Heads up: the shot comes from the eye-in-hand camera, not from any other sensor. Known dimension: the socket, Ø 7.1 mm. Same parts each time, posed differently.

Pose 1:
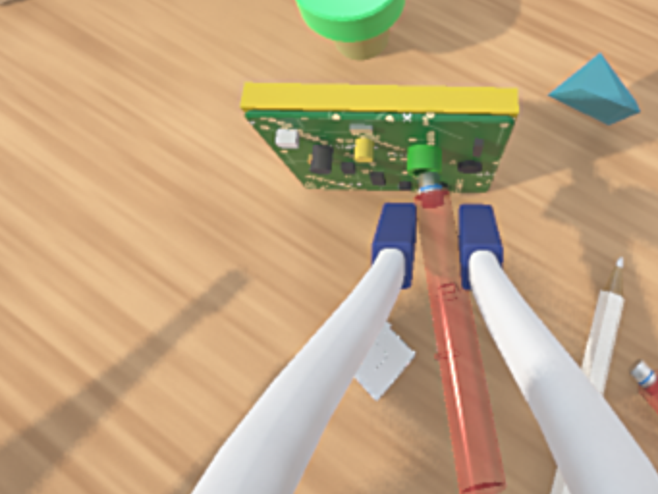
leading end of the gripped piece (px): [428, 175]

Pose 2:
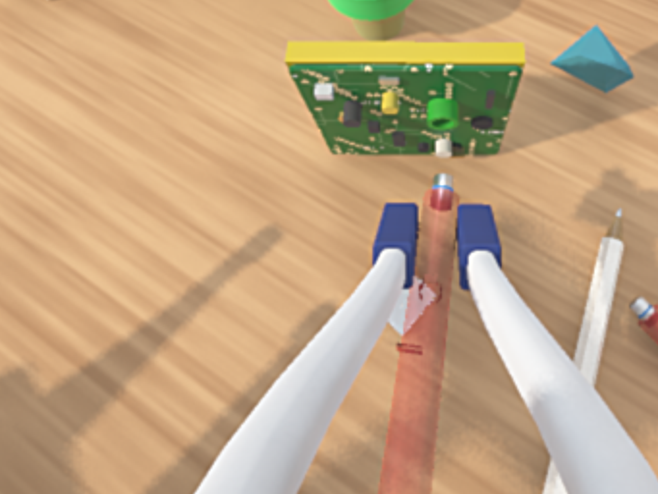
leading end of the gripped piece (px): [444, 178]

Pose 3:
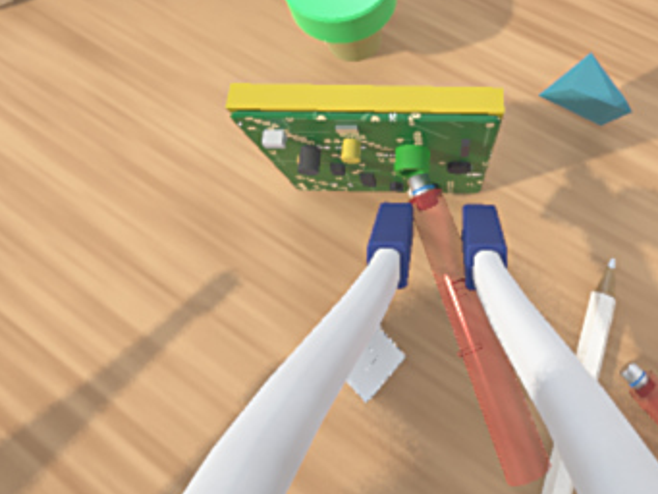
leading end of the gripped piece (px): [417, 177]

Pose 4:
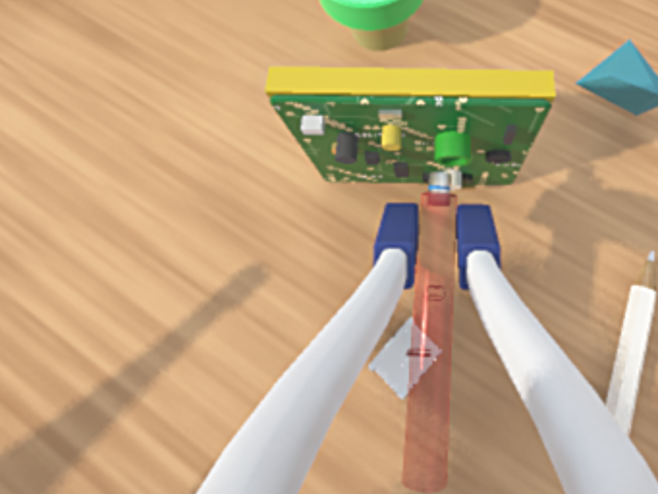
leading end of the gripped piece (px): [440, 173]

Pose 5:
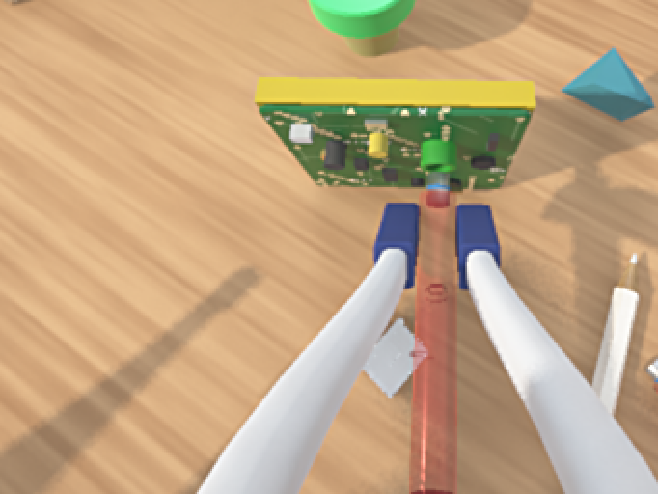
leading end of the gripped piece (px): [438, 174]

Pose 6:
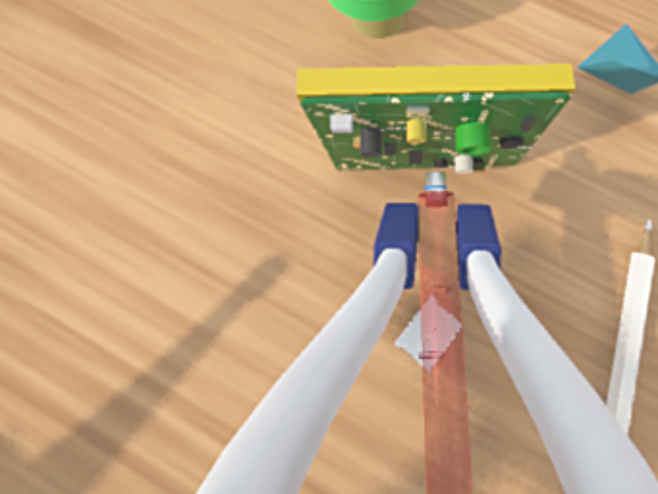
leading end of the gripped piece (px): [435, 174]
